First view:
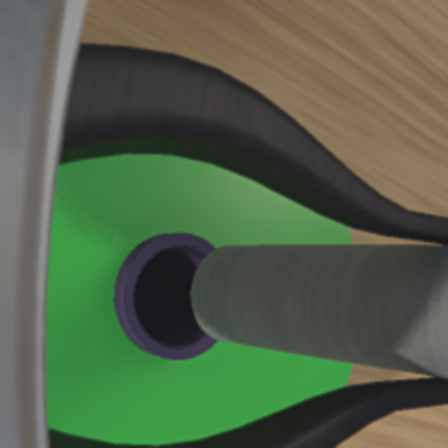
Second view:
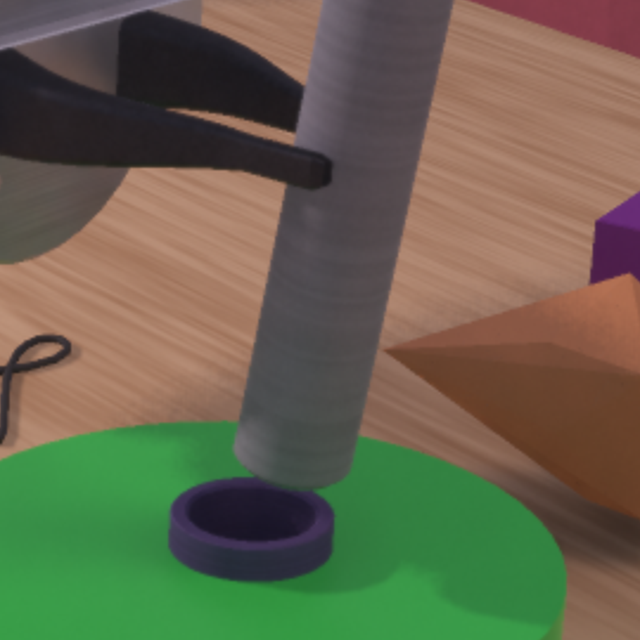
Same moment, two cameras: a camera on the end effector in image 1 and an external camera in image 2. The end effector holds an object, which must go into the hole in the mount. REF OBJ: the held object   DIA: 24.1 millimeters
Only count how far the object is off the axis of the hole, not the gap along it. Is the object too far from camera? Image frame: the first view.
Yes

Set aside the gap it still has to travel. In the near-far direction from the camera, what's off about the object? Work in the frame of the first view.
It's too far from the camera.

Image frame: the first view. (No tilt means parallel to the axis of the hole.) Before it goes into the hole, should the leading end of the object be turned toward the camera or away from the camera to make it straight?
away
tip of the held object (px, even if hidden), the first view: (226, 293)
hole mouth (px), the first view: (180, 296)
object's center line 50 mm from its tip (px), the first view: (373, 305)
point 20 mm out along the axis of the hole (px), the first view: (212, 300)
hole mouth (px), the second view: (252, 511)
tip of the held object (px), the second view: (290, 464)
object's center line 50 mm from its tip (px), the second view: (337, 243)
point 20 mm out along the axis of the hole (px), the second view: (257, 421)
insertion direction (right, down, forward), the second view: [-0.08, 0.96, 0.28]
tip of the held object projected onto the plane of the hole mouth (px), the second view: (287, 519)
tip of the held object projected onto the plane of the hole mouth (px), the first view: (206, 291)

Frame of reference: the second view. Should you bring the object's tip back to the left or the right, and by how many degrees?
The right, 7.2°

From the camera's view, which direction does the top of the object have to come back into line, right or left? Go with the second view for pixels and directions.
Left
